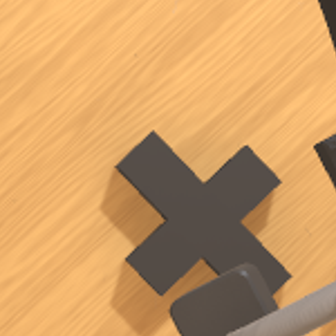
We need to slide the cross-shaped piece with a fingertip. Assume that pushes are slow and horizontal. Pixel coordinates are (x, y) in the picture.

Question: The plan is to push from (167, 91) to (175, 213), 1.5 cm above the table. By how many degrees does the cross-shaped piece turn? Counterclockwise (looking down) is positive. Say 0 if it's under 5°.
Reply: 29
